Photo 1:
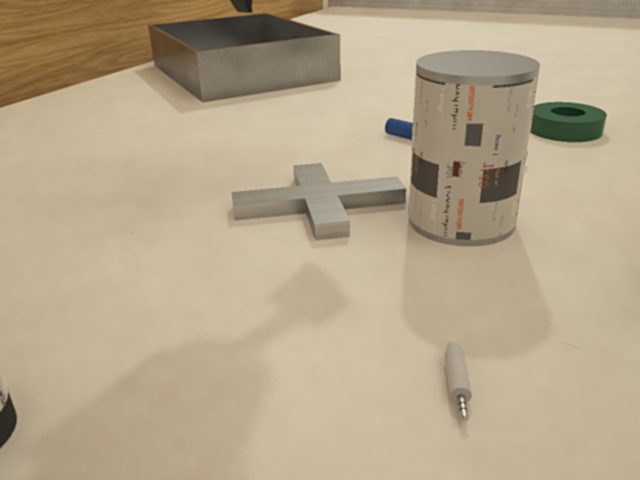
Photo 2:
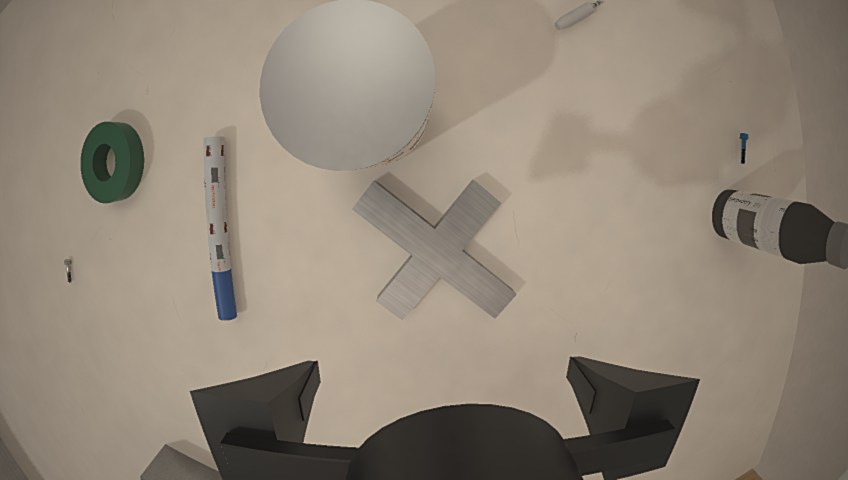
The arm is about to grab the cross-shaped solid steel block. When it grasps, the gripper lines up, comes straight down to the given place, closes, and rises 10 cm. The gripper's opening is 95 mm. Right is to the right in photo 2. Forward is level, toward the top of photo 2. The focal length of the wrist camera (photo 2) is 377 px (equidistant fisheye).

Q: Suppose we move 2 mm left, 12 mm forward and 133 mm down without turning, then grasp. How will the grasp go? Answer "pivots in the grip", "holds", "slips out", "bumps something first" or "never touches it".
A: holds

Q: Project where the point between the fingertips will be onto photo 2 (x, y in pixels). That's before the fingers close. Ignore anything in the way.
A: (430, 253)

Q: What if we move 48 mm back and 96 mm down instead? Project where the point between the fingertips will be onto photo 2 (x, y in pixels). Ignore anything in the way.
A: (434, 356)

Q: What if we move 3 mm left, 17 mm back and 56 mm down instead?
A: (432, 343)

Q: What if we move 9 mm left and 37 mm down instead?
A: (421, 330)

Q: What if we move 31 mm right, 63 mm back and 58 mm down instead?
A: (490, 408)

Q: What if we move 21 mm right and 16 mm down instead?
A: (494, 351)

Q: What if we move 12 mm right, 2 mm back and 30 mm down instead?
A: (468, 342)

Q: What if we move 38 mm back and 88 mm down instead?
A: (435, 349)

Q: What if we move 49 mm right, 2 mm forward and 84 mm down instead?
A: (519, 289)
